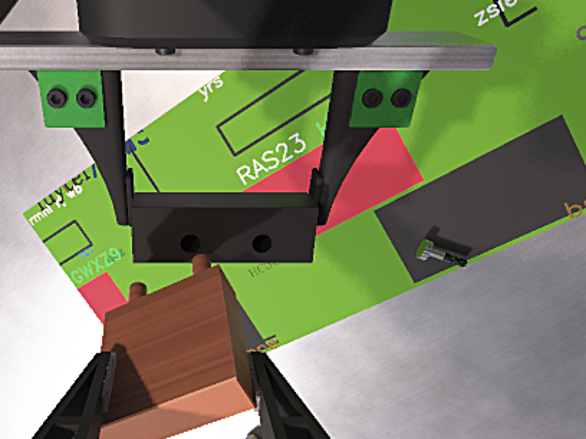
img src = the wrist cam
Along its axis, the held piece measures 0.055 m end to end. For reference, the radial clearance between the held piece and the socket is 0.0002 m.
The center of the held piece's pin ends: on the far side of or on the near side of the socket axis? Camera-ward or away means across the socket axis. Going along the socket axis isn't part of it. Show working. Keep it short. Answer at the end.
Tip at (169, 274), socket at (226, 243)
Gap along the axis ≈ 3.0 mm
Pushed straight in, it lands at (169, 270)
Its miss has a component of 22.4 px to the far side
Scale that way ≈ 2.94 px/mm
Offset = 22.4 / 2.94 = 7.6 mm
Answer: Far side
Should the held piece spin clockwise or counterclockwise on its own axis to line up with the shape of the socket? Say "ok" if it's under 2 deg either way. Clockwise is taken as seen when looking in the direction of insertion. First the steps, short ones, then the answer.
Across its tip, its midline runs from (130, 291) to (209, 257)
Matched to the socket, that would run from (124, 275) to (213, 273)
So it's rolled about 27° counterclockwise
Answer: Clockwise
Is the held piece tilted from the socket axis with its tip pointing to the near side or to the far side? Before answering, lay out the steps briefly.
Tip at (169, 274)
50 mm back along its center line: (172, 403)
If it were straight, that would be at (164, 370)
The difference has a component of 36.1 px to the far side
At about 3.61 px/mm, that's 36.1 / 3.61 = 10.0 mm
Its rear end leans asin(10.0 / 50) = 12° that way, so its tip points to the near side
Answer: Near side
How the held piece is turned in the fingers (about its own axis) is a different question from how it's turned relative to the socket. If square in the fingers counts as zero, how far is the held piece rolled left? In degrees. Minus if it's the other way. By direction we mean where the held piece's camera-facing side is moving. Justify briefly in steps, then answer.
Across its tip, its midline runs from (130, 291) to (209, 257)
Square in the fingers, that would run from (124, 275) to (213, 273)
So it's rolled about 27° left
Answer: 27
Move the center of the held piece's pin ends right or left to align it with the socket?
Right
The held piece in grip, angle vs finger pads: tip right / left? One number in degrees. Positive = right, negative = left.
-2
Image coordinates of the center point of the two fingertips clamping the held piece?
(180, 359)
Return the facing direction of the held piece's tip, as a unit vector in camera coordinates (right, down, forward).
[-0.03, -0.58, 0.81]
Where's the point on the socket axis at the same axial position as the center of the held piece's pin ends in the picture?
(227, 247)
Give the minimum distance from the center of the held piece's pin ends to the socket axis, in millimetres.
19.9 mm
